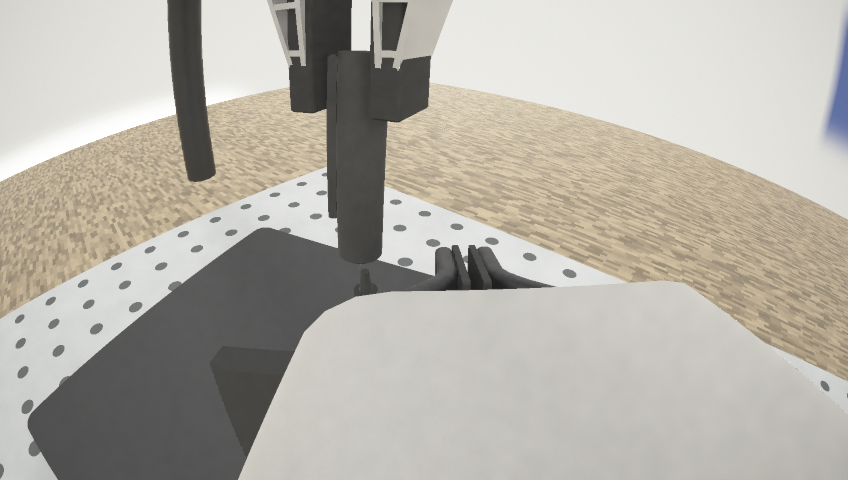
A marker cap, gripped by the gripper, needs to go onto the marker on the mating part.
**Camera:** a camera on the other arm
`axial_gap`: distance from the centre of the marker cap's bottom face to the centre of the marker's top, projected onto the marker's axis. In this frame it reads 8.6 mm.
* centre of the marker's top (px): (364, 271)
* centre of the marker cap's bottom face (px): (360, 252)
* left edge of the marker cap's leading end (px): (338, 252)
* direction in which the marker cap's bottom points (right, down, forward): [-0.08, 0.87, 0.49]
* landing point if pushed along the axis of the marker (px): (361, 274)
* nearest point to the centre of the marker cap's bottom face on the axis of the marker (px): (363, 248)
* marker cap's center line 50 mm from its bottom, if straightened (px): (356, 82)
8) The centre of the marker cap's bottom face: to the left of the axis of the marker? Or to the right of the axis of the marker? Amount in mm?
left, 1 mm
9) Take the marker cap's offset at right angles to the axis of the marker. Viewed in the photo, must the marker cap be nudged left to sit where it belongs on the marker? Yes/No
No
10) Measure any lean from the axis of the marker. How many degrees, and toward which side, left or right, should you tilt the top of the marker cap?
2 degrees, left
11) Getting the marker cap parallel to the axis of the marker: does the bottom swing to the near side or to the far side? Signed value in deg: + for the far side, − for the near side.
1
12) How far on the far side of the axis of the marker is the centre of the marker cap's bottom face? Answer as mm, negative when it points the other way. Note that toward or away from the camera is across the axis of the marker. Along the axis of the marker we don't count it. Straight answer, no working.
-2
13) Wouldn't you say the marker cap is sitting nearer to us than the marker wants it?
Yes
